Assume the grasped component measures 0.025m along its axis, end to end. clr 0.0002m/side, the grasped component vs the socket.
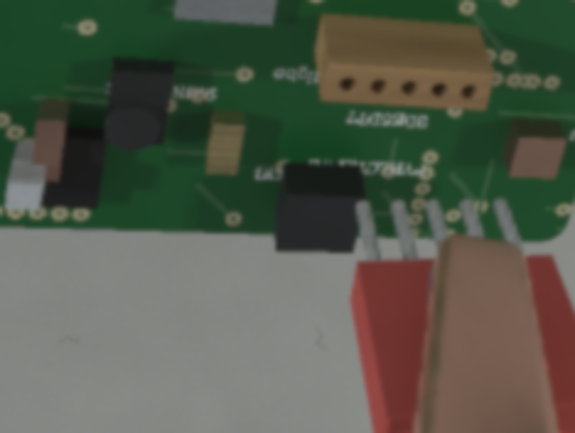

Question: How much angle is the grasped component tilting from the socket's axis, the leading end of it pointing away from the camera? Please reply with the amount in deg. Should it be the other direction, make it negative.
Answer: -1

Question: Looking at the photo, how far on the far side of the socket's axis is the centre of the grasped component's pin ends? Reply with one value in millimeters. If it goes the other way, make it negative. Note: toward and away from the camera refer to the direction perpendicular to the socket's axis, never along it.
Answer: 1.0

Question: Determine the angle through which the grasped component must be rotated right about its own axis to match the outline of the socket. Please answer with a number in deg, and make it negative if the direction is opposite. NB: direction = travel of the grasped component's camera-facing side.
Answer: 2

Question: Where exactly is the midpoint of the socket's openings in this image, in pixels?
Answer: (409,89)

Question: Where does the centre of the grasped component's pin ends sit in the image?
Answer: (432,205)

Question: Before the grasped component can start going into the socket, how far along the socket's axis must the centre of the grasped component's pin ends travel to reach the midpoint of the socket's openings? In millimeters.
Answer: 17.2 mm

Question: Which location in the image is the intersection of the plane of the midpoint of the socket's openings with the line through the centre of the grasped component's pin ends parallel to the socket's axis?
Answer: (407,97)

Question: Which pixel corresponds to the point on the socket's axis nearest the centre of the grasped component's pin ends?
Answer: (434,196)
